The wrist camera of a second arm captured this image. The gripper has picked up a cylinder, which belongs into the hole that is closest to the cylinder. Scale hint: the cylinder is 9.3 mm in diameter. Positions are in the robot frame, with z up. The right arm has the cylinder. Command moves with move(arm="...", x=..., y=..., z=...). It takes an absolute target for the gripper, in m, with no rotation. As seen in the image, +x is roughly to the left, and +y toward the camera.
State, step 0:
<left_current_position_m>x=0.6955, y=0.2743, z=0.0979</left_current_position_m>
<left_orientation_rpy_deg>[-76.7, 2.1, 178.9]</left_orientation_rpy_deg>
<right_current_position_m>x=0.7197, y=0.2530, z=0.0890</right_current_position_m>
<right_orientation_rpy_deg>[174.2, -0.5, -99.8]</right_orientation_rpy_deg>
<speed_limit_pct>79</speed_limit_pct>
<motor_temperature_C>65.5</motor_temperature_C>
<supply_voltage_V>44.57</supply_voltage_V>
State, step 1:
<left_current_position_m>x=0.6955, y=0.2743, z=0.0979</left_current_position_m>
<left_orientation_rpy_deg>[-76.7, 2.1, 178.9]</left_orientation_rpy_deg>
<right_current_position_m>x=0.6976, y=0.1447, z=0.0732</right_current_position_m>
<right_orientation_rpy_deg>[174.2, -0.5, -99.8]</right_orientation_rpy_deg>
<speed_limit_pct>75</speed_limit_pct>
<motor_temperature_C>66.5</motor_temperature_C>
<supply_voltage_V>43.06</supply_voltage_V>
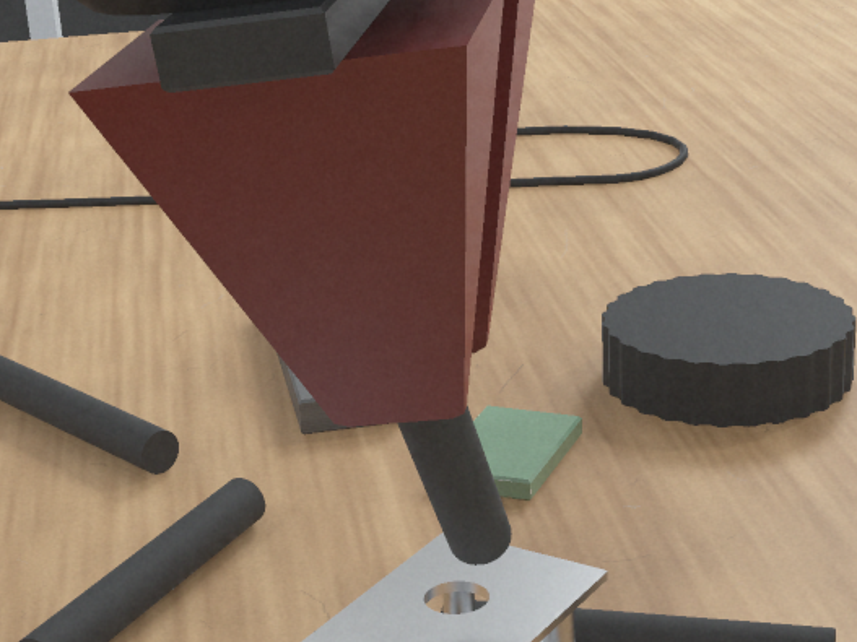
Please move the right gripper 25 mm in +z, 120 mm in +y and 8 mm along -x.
move(arm="right", x=0.6896, y=0.2647, z=0.0982)
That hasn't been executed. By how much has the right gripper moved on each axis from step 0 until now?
x=-0.0221, y=-0.1083, z=-0.0158
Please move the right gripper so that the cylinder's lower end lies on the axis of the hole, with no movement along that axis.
move(arm="right", x=0.7014, y=0.1444, z=0.0732)
